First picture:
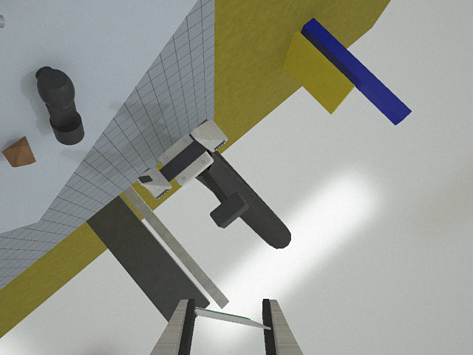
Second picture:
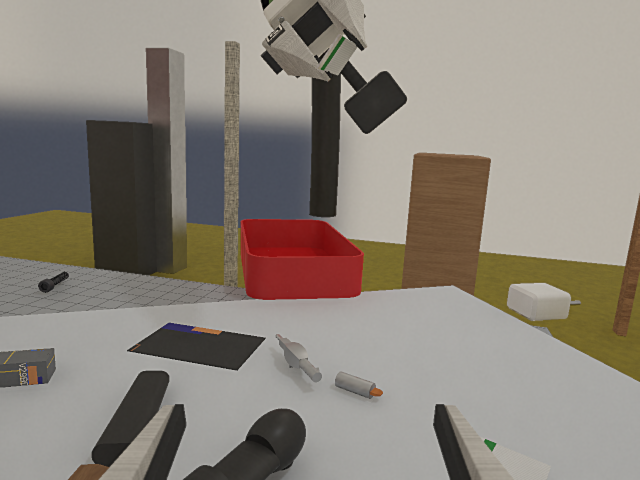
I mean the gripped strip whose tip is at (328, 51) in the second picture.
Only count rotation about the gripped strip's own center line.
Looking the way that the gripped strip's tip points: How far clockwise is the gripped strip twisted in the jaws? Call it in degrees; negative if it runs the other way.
+11.1

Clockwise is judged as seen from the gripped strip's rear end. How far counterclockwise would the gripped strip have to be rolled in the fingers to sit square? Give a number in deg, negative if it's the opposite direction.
+11.1

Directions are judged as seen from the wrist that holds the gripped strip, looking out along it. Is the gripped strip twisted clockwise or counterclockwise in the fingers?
clockwise
